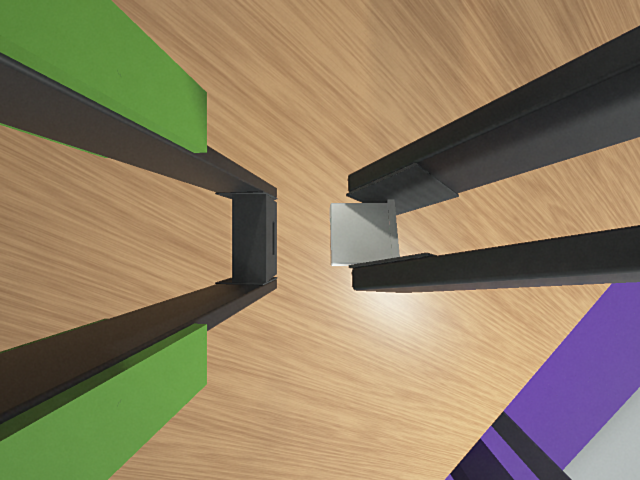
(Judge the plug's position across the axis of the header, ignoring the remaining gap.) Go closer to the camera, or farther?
Farther.
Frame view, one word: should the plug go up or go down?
down
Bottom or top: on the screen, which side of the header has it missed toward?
top
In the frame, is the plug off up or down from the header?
up
